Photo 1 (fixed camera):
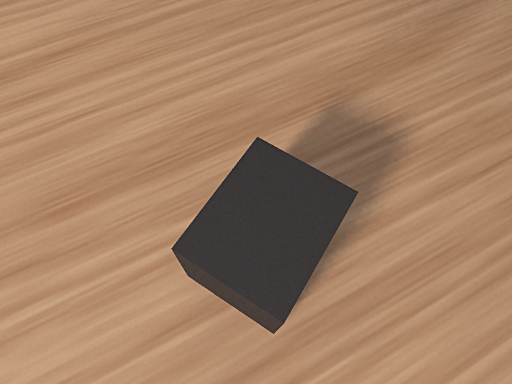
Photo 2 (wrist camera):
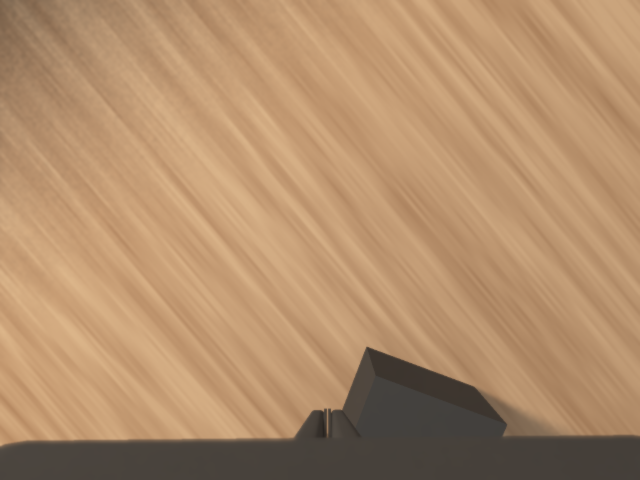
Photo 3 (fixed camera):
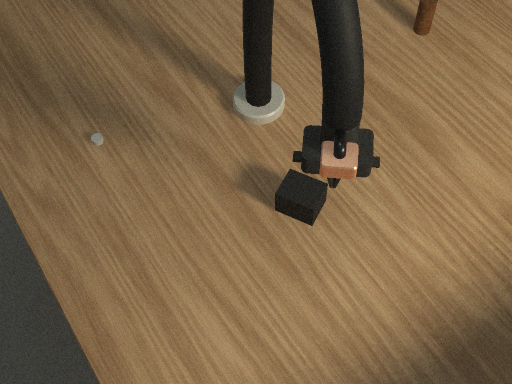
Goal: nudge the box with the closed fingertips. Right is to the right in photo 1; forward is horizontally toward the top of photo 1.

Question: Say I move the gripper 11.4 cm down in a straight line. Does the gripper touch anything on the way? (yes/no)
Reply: no
